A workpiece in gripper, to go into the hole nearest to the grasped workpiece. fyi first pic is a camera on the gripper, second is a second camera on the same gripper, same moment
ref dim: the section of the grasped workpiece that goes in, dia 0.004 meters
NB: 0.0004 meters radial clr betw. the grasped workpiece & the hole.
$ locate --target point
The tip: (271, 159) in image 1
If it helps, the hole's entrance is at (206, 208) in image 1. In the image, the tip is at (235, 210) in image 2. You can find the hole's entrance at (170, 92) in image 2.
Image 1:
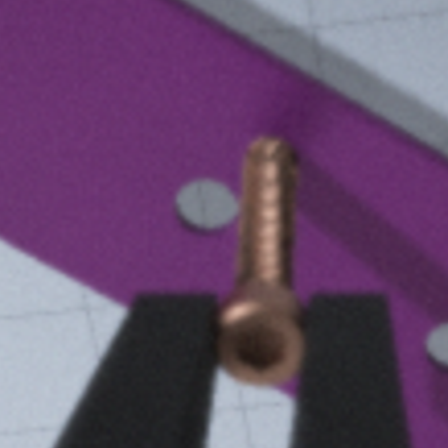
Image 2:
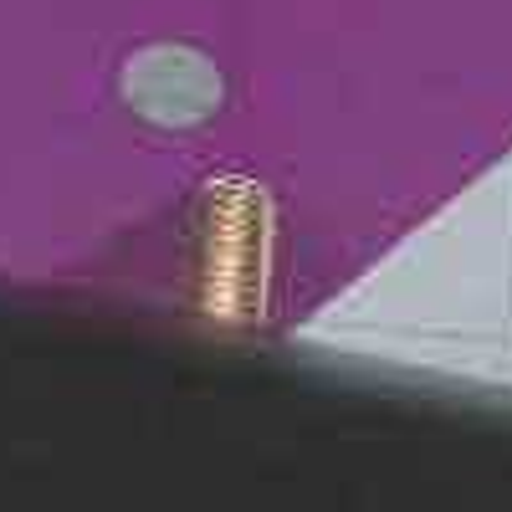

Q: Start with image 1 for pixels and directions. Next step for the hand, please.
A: Tilt the workpiece's tail end 3° left, pivoting on its tip. Shift the workpiece 4.0 mm left and 5.2 mm to the far side. Then slide it straight in.
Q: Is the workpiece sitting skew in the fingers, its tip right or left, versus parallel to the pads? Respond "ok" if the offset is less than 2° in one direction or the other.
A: left
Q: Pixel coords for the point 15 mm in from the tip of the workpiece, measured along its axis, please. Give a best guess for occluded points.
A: (265, 258)
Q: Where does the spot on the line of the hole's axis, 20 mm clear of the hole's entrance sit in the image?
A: (176, 350)
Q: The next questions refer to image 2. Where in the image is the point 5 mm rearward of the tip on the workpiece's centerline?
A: (227, 263)
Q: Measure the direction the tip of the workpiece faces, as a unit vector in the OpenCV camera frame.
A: [0.01, -0.51, 0.86]
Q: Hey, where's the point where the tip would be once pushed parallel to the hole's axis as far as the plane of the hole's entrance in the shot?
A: (235, 207)
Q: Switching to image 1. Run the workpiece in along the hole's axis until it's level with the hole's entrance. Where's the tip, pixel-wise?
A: (271, 158)
